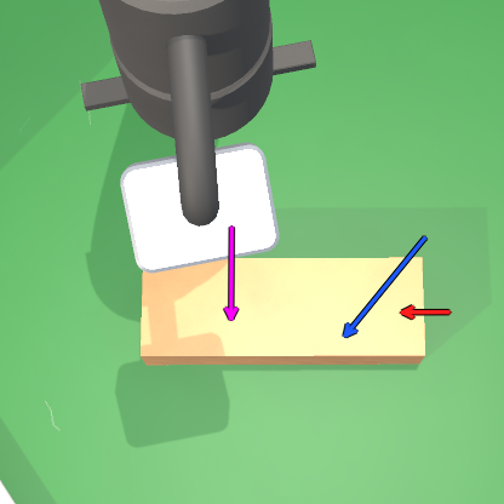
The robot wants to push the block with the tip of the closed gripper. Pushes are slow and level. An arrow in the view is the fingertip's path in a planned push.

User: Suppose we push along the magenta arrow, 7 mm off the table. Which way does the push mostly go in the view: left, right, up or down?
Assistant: down

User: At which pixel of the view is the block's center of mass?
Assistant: [282, 311]

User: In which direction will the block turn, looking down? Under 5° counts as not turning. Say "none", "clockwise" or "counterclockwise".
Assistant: counterclockwise
